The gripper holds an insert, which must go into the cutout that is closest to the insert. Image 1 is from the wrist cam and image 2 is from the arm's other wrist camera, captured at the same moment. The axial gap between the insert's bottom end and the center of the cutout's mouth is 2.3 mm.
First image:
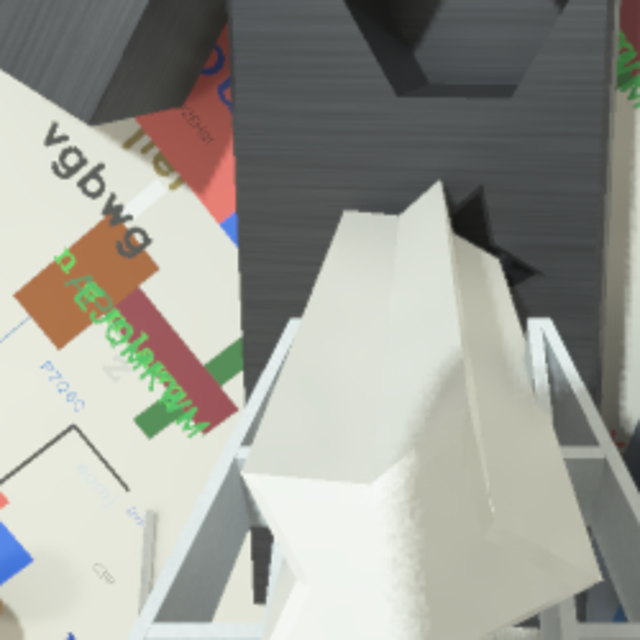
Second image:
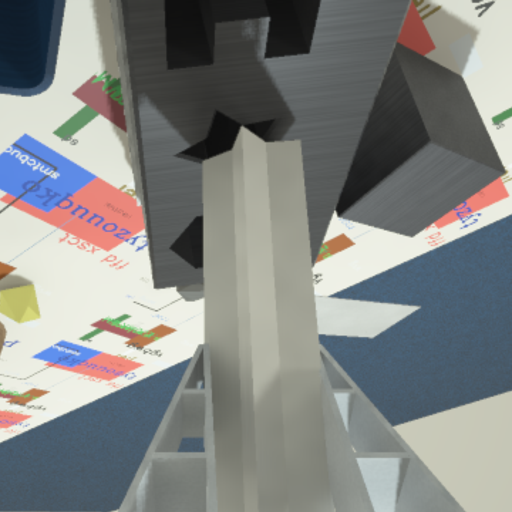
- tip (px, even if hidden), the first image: [414, 258]
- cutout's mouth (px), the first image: [451, 272]
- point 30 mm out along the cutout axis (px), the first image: [429, 312]
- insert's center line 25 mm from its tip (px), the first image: [413, 289]
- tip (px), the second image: [253, 158]
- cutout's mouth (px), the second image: [231, 148]
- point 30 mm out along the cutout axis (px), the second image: [249, 227]
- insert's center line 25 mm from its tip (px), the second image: [257, 223]
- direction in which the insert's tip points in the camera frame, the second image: [0.00, -0.92, 0.40]
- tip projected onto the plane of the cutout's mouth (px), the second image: [252, 152]
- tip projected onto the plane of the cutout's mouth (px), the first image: [415, 255]

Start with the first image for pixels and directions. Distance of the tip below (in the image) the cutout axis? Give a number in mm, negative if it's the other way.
-3.1

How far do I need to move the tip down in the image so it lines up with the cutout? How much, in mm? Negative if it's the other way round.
3.1

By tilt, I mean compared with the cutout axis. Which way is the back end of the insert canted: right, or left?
It's canted right.

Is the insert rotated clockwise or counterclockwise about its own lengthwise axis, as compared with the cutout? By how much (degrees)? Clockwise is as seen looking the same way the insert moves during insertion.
0°

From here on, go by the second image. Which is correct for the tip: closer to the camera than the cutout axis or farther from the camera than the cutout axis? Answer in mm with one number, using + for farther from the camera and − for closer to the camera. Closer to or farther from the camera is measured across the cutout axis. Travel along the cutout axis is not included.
4.7

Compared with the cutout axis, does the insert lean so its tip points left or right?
right

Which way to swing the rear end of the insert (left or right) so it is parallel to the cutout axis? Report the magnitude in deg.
9° right
